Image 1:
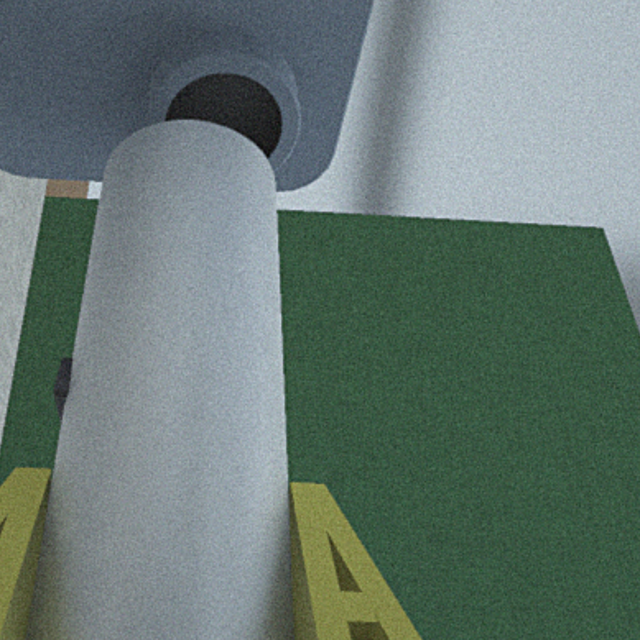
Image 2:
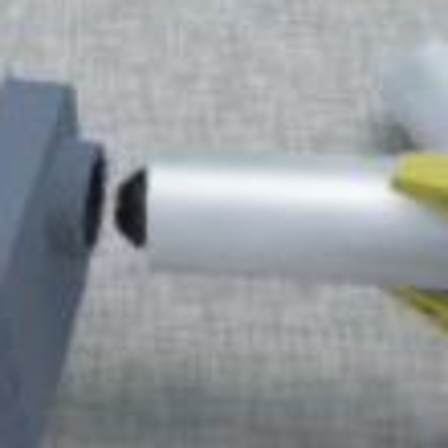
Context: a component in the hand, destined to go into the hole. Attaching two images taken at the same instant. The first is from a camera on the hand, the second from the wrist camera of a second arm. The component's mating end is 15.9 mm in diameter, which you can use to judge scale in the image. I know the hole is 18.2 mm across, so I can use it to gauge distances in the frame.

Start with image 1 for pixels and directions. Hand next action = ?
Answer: Tilt the component's back end 6 degrees toward the camera, pivoting on its tip. Move the component 4.9 mm right and 3.1 mm toward the camera. Then push it straight in.
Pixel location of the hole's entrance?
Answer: (223, 128)
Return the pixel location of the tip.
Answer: (191, 159)
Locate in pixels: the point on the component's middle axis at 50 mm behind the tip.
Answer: (172, 465)
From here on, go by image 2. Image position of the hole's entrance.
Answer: (94, 201)
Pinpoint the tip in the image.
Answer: (116, 206)
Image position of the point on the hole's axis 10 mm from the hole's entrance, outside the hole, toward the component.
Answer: (144, 208)
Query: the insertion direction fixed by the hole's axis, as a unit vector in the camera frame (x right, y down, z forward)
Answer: [-0.98, -0.11, 0.18]
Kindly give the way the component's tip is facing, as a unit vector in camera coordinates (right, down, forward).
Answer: [-1.00, -0.05, 0.09]
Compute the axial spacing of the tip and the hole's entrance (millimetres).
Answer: 3.6 mm
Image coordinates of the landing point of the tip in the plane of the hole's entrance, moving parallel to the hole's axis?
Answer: (99, 204)
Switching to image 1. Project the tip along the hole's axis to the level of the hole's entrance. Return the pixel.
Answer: (191, 145)
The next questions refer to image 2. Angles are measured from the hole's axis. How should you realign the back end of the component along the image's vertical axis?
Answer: Tilt it down
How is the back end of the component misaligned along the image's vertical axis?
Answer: Tilted up
